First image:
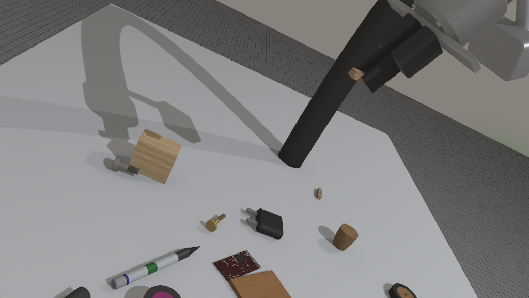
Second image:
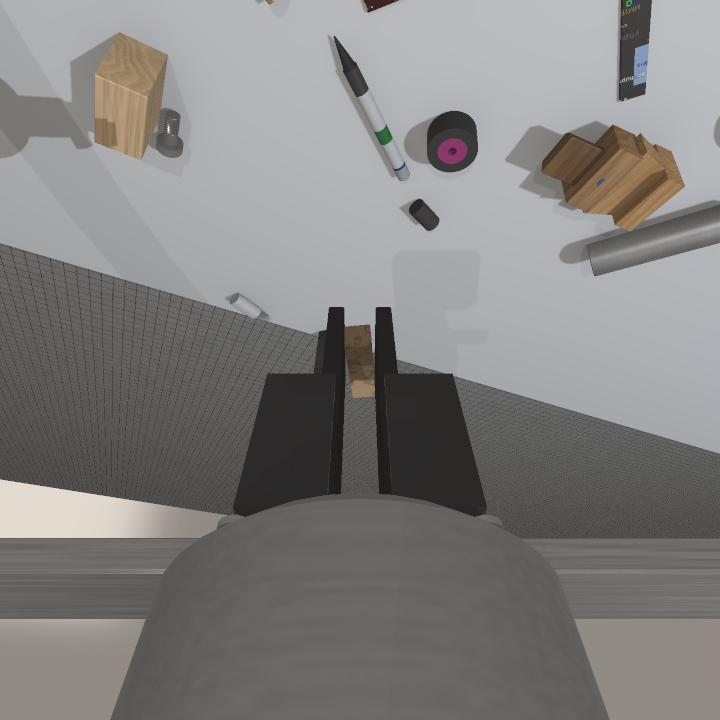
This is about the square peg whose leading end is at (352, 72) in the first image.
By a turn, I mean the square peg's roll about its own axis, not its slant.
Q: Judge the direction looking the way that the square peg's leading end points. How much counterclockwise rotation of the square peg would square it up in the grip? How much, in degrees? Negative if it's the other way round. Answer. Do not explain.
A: -3.2

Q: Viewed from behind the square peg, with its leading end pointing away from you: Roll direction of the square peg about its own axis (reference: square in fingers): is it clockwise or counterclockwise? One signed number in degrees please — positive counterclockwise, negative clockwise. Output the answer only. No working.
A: 3.2
